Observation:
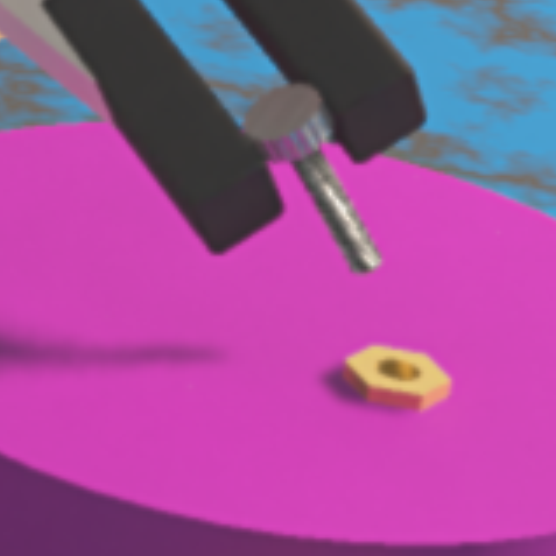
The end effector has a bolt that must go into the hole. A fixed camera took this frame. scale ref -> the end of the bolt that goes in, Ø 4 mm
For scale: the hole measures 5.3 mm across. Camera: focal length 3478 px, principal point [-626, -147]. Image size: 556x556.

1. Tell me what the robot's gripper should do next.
Swing the bolt's top 29° to the right and 20° away from the viewer, pivoting on its tip. Shift the bolt 5 mm to the right and 7 mm toward the viewer. Then guide it straight in.
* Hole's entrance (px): [398, 369]
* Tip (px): [366, 263]
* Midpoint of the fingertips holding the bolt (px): [313, 165]
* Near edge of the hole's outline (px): [396, 379]
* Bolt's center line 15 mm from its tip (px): [315, 172]
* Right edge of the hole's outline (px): [421, 374]
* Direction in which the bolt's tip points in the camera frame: [0.51, 0.75, 0.41]
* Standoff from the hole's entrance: 9 mm
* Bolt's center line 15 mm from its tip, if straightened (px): [385, 148]
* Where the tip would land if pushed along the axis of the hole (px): [355, 332]
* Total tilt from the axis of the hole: 35°
